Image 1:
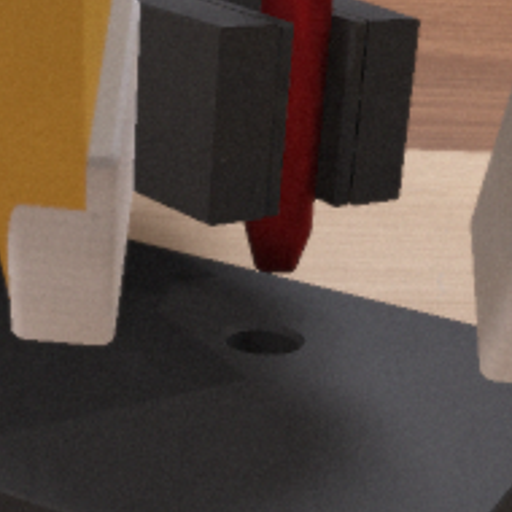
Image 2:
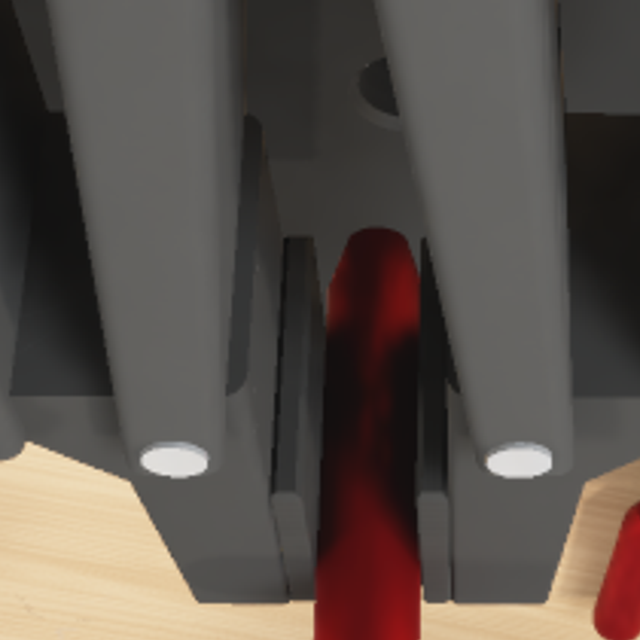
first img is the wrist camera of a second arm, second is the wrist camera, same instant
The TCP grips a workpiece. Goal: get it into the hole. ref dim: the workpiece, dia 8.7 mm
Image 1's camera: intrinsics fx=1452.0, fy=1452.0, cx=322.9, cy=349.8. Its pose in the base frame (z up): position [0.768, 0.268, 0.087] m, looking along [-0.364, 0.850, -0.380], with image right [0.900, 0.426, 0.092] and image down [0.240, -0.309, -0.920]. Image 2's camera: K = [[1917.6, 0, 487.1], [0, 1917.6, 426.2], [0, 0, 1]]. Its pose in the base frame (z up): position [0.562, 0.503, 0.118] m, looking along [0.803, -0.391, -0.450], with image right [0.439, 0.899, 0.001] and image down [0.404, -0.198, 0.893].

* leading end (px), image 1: [274, 266]
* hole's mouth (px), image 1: [262, 337]
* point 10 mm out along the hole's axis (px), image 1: [268, 269]
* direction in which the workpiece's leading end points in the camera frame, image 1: [-0.09, 0.92, 0.38]
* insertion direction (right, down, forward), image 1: [-0.09, 0.92, 0.38]
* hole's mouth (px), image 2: [412, 94]
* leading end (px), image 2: [378, 243]
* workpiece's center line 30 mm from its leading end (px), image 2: [369, 548]
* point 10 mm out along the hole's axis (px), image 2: [410, 186]
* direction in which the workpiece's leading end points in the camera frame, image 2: [0.00, -0.89, 0.45]
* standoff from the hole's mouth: 13 mm
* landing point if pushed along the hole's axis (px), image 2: [381, 129]
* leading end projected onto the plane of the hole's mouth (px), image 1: [267, 355]

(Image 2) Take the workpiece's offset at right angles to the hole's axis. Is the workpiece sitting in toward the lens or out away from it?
out

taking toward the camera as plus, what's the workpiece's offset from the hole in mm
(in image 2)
-6 mm

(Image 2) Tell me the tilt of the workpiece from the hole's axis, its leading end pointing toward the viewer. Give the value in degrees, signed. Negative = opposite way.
0

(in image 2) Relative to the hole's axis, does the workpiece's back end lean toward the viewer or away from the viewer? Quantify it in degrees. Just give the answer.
0 degrees
